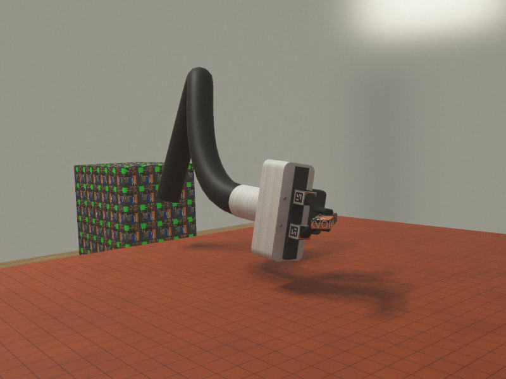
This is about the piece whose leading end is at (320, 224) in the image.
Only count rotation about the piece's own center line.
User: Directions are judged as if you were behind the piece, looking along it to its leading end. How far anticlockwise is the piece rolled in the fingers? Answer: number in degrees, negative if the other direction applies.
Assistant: -8.9
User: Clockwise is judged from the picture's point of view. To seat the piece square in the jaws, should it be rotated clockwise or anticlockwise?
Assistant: Clockwise
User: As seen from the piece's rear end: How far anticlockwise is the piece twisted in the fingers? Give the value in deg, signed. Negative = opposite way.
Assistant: -8.9
